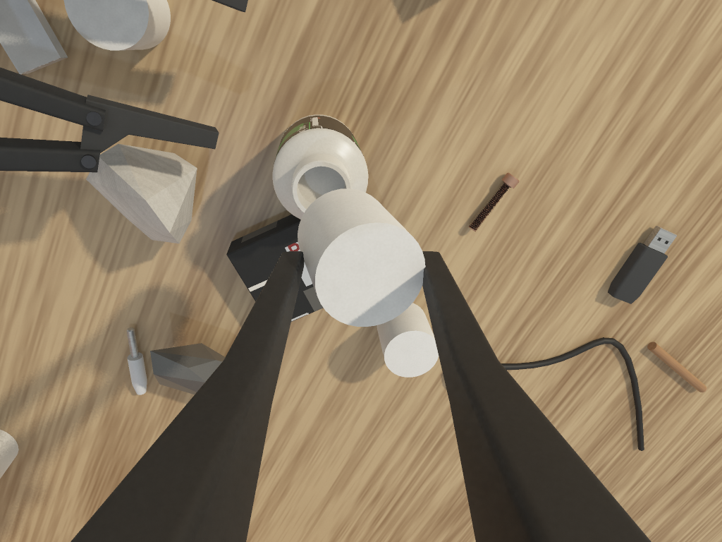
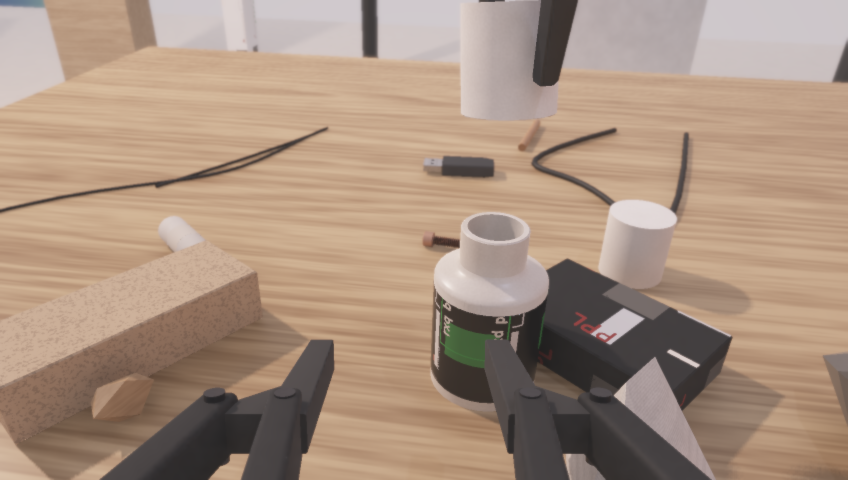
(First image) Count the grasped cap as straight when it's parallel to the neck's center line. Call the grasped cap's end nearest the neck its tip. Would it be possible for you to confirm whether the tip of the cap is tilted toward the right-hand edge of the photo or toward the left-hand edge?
It is tilted toward the left-hand edge.
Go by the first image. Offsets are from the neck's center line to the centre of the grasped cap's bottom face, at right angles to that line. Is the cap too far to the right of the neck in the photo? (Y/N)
Y
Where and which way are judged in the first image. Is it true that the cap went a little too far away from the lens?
Yes
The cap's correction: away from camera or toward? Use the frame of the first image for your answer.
Toward the camera.
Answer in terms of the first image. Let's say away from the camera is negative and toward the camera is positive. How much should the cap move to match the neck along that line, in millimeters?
+4 mm
